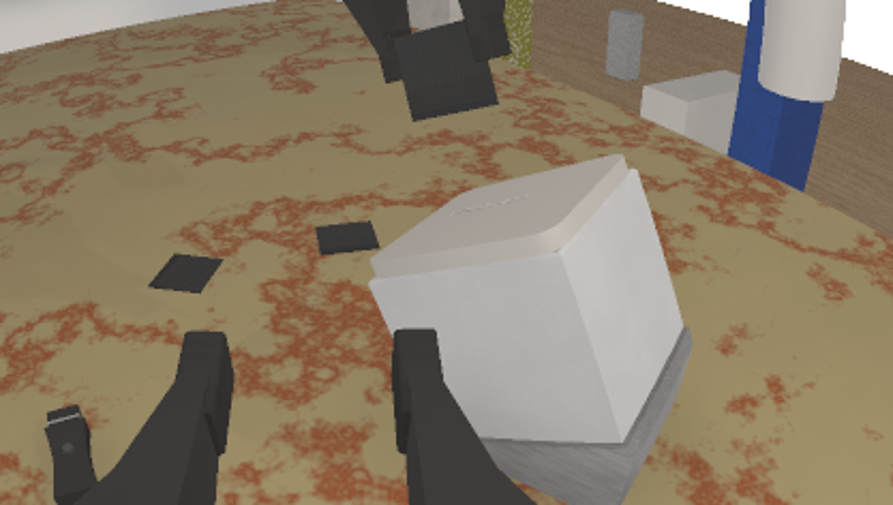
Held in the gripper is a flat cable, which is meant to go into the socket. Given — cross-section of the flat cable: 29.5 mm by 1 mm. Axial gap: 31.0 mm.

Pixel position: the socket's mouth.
(488, 205)
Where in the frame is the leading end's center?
(454, 113)
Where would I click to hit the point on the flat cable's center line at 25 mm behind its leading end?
(435, 36)
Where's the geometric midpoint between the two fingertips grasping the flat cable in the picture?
(446, 69)
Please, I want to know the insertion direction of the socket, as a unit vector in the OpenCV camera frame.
[0.40, 0.91, 0.15]
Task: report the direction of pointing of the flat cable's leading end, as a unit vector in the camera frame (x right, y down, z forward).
[0.25, 0.95, 0.17]
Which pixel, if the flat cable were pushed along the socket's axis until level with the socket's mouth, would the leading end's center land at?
(491, 203)
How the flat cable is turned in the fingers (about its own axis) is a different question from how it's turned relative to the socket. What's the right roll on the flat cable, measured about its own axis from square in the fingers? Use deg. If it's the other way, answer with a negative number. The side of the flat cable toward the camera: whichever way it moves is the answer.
13
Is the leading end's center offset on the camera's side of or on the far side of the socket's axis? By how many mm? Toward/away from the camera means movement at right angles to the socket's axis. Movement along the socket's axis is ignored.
Hard to tell from this view: somewhere between 7.0 mm to the camera's side and 6.0 mm to the far side. I'd look again from closer, or from another side.
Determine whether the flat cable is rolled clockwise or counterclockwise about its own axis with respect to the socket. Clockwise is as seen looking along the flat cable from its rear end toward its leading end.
Counterclockwise
